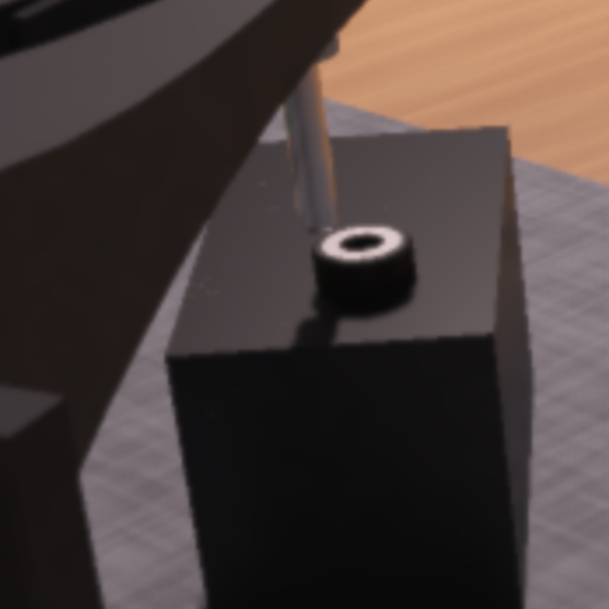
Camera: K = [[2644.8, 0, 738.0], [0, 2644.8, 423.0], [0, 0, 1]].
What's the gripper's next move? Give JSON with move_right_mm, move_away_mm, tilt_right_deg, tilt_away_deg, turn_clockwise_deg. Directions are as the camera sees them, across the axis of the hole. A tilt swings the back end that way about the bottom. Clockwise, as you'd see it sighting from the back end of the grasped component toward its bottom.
{"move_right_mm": 3.8, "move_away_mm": 1.0, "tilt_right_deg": 0, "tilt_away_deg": 0, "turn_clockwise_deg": 0}
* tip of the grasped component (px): [320, 227]
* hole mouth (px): [361, 243]
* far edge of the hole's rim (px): [360, 234]
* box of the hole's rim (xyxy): [338, 233, 385, 252]
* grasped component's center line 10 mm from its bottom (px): [306, 132]
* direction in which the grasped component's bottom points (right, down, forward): [0.06, 0.89, 0.46]
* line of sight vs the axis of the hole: 67 degrees
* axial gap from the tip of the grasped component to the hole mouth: 2.6 mm
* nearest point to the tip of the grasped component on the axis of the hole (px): [358, 218]
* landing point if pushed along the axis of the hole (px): [323, 251]
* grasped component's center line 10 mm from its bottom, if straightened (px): [307, 131]
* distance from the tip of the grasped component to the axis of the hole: 4.0 mm
